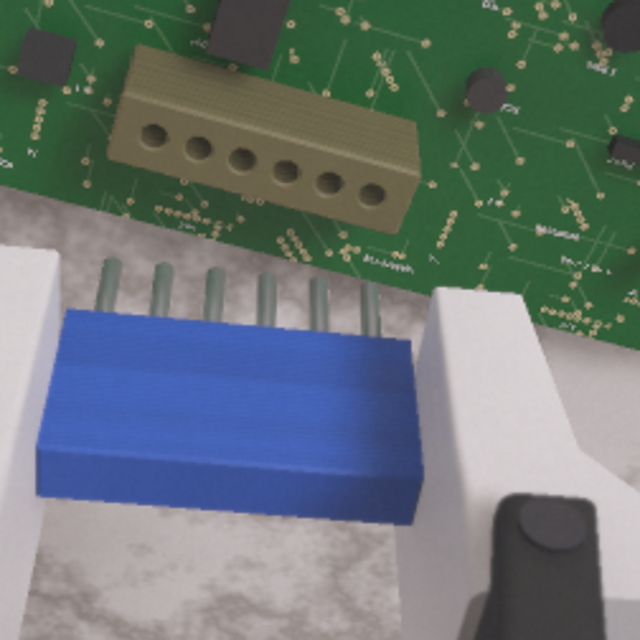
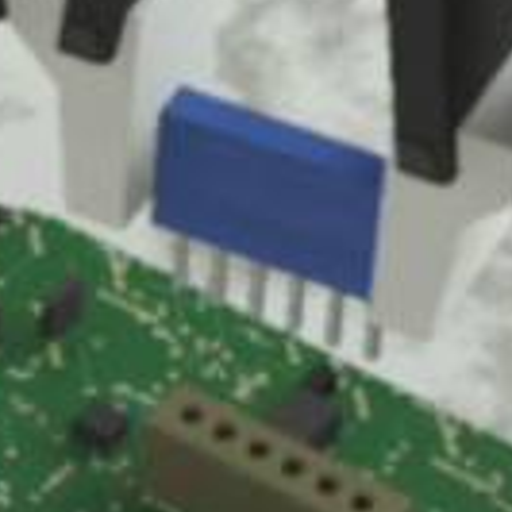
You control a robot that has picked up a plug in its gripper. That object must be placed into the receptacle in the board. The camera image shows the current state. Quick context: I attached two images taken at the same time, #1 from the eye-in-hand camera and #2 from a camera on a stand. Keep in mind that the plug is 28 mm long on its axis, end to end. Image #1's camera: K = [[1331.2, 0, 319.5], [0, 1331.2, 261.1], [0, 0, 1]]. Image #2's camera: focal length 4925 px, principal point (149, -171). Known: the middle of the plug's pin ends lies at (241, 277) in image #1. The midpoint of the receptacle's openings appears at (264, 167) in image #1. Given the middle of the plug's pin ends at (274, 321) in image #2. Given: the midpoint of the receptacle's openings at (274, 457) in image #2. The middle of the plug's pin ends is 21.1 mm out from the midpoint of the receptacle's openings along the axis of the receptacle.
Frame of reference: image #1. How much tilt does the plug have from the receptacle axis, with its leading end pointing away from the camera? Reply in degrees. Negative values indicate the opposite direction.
-1

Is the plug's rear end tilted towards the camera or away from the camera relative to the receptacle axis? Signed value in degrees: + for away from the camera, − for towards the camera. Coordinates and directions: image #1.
1

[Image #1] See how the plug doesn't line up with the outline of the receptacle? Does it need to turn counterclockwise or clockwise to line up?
clockwise

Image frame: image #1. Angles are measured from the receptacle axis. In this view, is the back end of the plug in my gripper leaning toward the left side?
No
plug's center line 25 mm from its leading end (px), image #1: (231, 460)
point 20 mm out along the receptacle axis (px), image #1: (254, 274)
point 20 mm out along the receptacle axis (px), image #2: (282, 332)
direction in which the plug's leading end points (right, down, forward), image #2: [-0.05, 0.80, 0.59]
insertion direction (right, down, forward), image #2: [-0.03, 0.82, 0.57]
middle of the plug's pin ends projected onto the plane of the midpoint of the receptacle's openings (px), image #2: (266, 453)
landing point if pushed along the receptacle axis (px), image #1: (253, 164)
